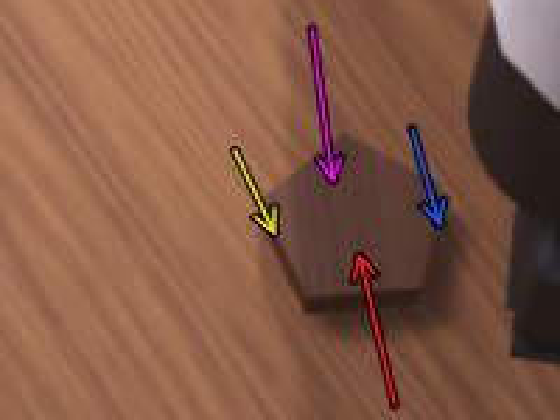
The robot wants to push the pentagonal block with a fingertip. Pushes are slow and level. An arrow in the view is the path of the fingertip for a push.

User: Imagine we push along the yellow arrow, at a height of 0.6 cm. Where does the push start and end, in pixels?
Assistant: From (234, 149) to (274, 232)

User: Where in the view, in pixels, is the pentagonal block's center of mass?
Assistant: (352, 229)

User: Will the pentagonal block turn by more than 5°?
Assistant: Yes.
